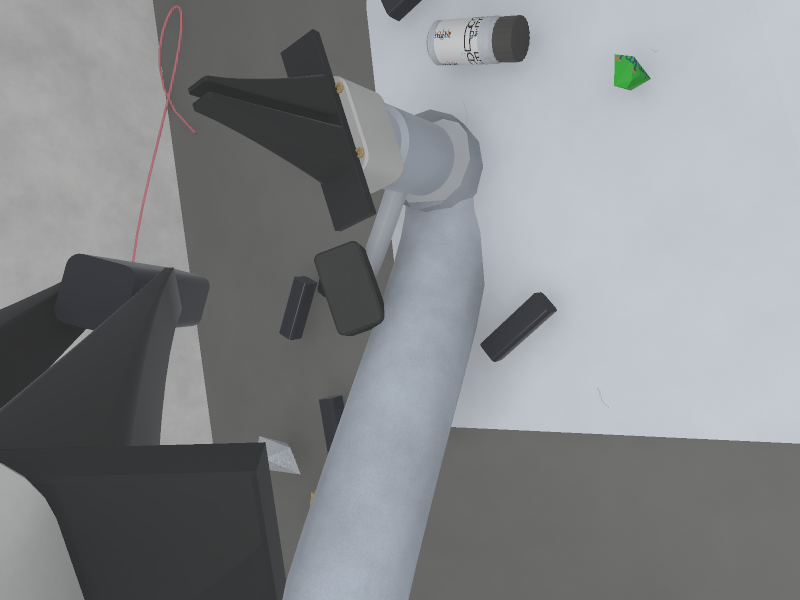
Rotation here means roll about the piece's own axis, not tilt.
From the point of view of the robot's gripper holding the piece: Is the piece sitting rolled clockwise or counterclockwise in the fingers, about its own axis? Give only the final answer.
clockwise

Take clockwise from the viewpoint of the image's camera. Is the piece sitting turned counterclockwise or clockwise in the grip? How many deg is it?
16.7° clockwise
